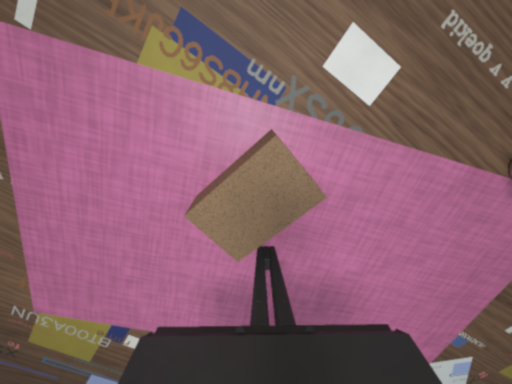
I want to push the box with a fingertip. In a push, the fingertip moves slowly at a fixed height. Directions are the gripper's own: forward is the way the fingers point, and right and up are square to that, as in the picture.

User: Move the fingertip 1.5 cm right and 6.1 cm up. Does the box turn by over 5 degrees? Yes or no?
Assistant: Yes
